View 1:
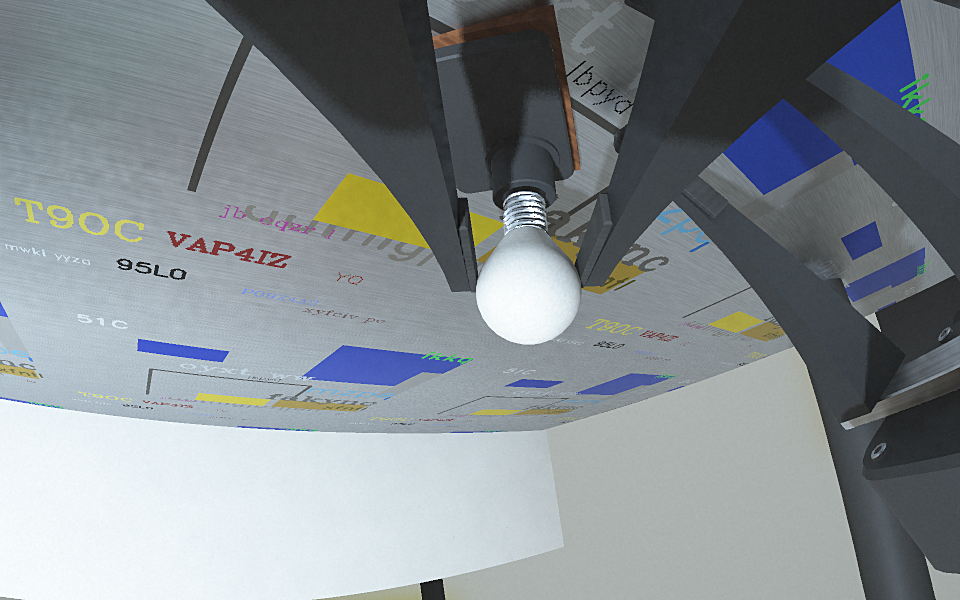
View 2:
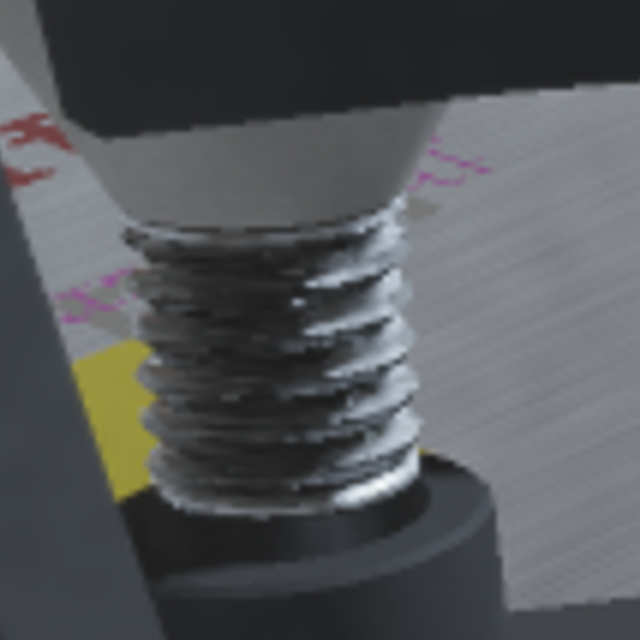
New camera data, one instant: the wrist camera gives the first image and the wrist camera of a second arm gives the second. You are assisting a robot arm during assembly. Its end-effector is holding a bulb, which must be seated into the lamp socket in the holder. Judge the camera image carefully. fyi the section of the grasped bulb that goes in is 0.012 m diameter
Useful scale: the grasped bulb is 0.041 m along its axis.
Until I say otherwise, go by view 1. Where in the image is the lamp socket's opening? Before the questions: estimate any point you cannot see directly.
(524, 198)

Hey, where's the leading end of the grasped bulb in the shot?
(524, 202)

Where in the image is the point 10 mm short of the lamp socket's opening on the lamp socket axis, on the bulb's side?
(526, 229)

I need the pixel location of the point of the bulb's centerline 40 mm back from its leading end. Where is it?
(530, 338)

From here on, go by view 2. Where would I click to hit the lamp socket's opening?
(287, 512)

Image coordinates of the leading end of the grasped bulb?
(286, 477)

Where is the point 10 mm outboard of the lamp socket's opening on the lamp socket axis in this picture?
(250, 278)

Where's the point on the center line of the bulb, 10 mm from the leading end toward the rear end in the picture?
(265, 239)

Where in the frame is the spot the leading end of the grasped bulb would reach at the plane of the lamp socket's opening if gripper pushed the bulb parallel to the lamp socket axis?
(291, 510)

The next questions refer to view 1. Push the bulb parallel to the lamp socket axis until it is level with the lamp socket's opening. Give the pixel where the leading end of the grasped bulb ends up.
(523, 198)

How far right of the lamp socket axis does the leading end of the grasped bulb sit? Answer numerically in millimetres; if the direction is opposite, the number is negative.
-0.2

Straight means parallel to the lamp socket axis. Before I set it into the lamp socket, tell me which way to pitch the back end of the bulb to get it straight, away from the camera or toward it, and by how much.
Away from the camera by 4°

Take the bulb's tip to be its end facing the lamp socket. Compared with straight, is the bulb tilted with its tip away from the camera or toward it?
It's tilted with its tip away from the camera.

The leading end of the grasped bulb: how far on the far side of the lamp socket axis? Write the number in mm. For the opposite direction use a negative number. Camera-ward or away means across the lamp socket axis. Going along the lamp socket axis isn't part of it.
-0.2
